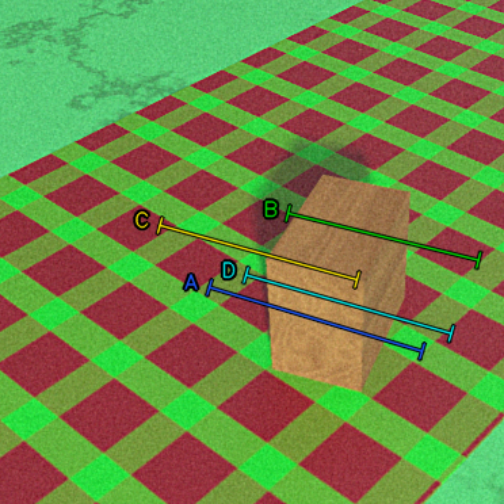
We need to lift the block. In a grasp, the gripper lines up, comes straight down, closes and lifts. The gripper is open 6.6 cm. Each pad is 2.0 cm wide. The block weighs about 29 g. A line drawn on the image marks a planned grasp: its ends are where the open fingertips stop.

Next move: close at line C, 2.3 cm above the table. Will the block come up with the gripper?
No.
